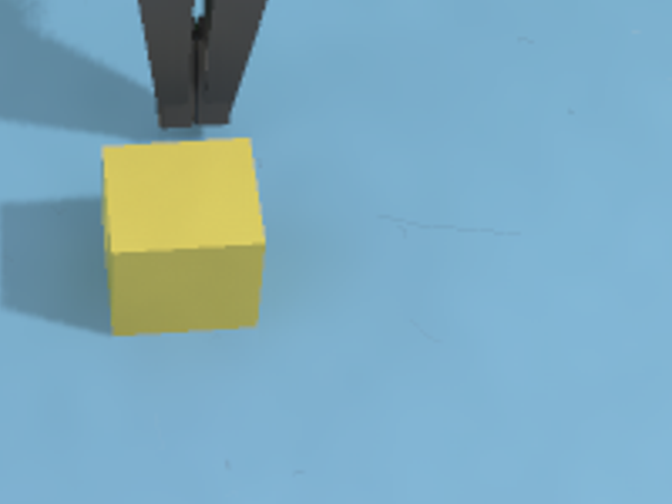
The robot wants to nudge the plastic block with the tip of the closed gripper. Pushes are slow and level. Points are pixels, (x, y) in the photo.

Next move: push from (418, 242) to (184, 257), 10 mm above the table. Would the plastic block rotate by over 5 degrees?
No
